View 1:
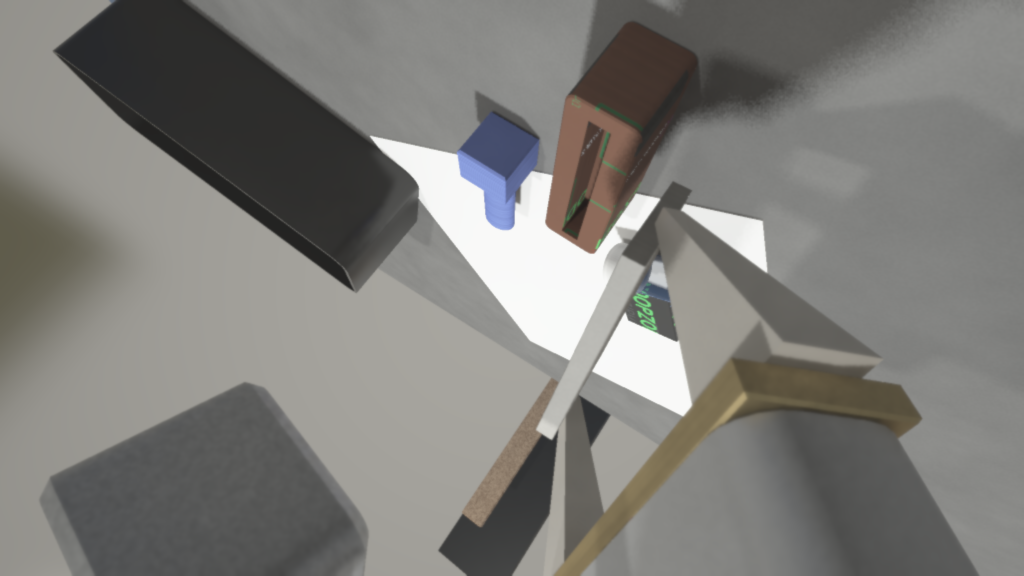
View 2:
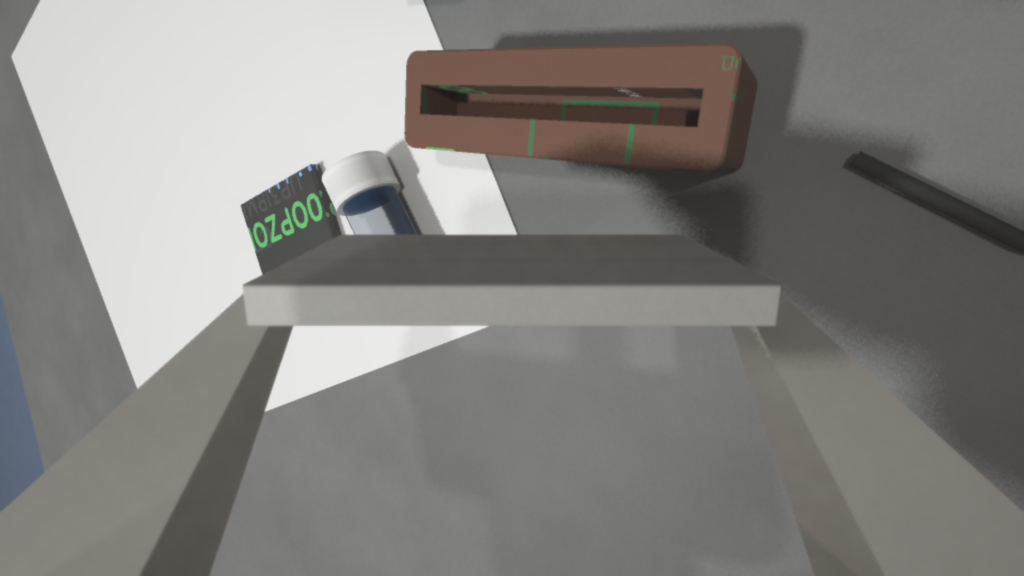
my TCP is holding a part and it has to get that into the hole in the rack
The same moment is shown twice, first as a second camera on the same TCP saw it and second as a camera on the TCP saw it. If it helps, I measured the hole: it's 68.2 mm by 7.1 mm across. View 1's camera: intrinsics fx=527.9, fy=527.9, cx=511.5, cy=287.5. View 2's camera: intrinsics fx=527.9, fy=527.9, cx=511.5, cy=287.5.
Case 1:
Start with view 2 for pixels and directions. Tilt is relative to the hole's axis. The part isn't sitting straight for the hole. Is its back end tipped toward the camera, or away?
Toward

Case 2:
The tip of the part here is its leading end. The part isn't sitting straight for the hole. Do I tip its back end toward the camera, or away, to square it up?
Away

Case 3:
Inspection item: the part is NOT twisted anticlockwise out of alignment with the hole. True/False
False

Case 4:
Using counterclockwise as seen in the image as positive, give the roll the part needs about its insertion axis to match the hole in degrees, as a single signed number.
-4

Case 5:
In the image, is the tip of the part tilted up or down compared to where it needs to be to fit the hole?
up

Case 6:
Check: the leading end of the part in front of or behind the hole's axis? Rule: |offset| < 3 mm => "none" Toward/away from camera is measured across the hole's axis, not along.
in front
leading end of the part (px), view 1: [632, 280]
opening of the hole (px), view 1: [581, 191]
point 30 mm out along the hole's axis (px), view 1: [530, 261]
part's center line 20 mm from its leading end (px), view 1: [608, 317]
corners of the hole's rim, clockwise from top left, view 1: [588, 120], [611, 133], [577, 240], [561, 230]
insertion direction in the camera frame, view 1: [0.57, -0.77, 0.28]
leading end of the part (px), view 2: [512, 247]
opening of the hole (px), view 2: [541, 103]
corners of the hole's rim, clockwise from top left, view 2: [420, 84], [703, 88], [697, 127], [419, 114]
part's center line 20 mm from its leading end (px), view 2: [512, 270]
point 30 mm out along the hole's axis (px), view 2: [463, 81]
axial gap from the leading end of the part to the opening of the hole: 0.0199 m
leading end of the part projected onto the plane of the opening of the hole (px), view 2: [555, 238]
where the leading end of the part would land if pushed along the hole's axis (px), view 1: [665, 229]
